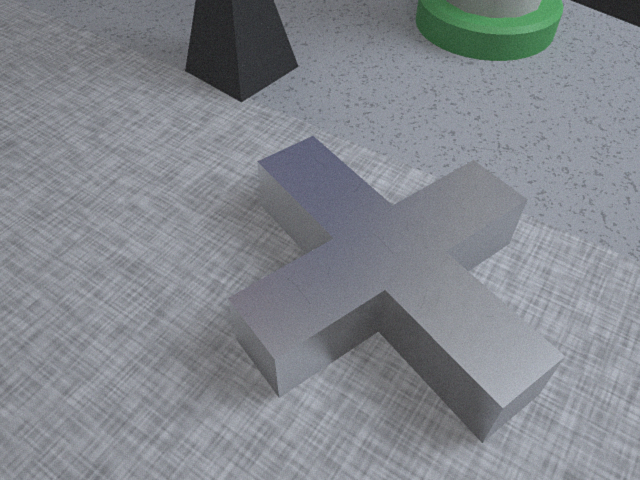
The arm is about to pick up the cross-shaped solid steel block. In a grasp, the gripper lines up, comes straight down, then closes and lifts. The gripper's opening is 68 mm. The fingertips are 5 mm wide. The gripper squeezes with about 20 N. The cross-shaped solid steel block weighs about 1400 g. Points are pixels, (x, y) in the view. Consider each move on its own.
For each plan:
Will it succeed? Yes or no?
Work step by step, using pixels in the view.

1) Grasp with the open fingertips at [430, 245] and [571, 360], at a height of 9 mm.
Way in: a finger hits the cross-shaped solid steel block at [434, 217].
Answer: No

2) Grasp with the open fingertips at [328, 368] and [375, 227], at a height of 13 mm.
Way in: a finger hits the cross-shaped solid steel block at [373, 201].
Answer: No
